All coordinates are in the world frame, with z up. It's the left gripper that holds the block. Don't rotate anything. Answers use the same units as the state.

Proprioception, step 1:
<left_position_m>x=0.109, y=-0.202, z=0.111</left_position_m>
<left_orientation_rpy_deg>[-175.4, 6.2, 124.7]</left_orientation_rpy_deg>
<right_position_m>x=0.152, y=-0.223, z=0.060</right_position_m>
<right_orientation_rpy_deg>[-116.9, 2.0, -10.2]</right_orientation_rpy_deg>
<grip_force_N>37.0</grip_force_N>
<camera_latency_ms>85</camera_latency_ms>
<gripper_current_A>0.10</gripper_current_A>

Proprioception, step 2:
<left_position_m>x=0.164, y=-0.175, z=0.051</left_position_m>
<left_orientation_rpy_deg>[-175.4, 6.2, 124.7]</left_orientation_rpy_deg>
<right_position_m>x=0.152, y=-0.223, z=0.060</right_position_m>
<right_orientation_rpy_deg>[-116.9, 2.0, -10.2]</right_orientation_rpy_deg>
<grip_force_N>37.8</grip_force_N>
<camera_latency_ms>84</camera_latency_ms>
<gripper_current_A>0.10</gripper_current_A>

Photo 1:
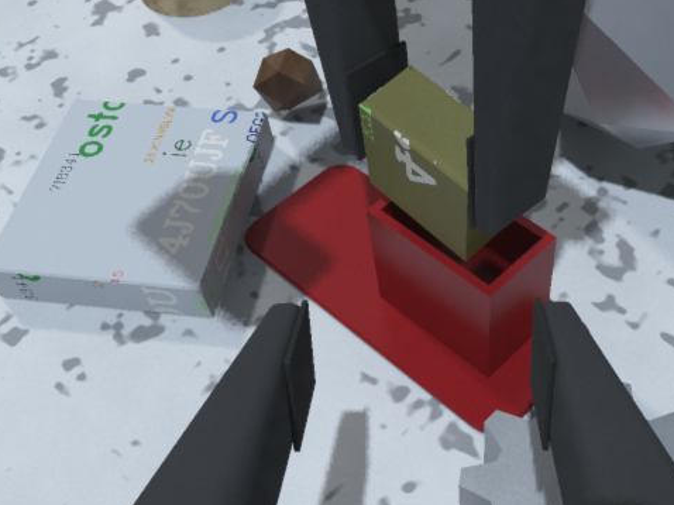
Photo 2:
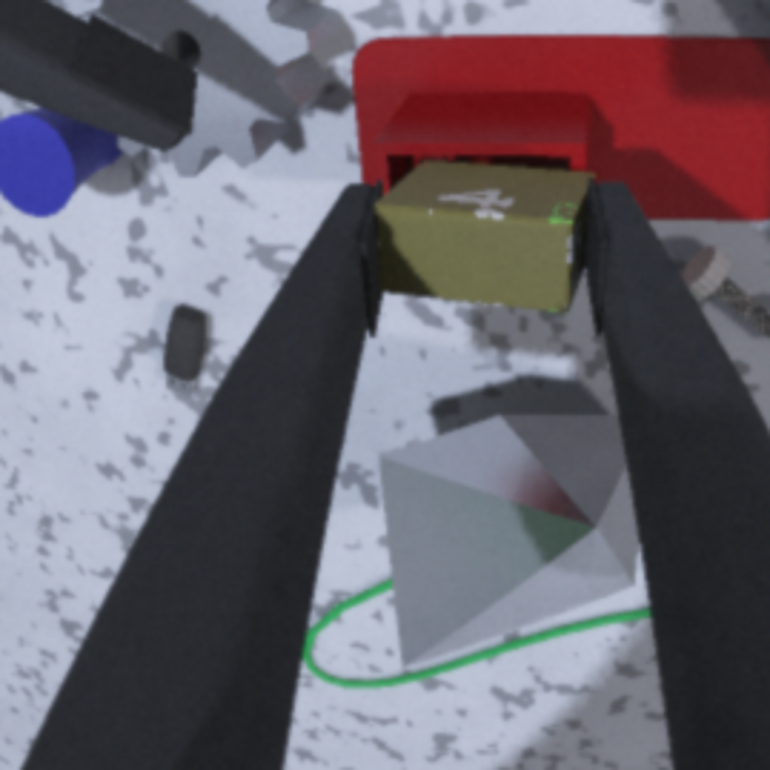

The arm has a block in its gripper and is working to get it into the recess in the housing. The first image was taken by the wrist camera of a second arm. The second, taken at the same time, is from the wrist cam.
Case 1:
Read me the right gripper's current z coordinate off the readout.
0.060 m
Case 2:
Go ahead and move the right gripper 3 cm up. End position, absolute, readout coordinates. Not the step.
x=0.152, y=-0.223, z=0.090
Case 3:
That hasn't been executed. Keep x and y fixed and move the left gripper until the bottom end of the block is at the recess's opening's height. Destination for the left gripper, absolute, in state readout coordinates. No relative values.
x=0.164, y=-0.175, z=0.048
